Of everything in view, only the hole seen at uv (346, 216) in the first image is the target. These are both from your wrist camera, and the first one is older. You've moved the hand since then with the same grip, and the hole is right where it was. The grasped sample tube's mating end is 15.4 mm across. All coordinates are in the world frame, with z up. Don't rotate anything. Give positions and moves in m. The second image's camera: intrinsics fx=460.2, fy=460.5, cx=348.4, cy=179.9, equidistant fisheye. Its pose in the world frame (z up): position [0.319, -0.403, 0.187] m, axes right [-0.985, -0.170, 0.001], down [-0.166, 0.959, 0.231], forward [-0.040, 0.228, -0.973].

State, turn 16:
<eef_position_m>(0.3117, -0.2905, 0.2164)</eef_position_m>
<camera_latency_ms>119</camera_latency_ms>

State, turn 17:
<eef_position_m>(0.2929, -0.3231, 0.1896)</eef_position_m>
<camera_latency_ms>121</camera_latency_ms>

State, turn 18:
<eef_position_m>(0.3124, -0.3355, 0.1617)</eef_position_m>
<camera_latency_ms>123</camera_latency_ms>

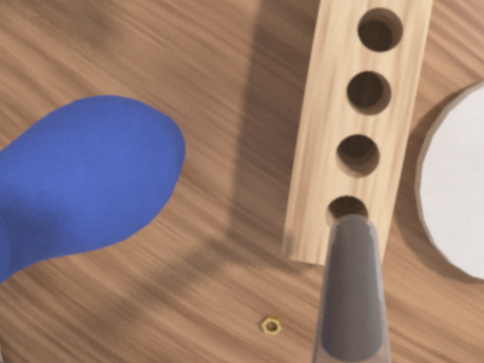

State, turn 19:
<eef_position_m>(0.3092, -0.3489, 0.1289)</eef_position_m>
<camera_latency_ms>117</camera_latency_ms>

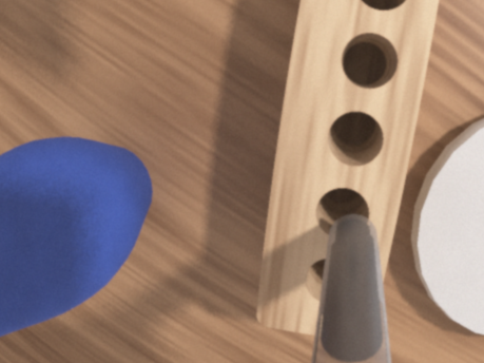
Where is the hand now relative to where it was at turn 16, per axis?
(-0.0025, -0.0584, -0.0875)
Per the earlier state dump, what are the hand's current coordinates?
(0.3092, -0.3489, 0.1289)
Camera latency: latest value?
117 ms
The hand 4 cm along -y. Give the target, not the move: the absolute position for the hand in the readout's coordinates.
(0.3092, -0.3889, 0.1289)
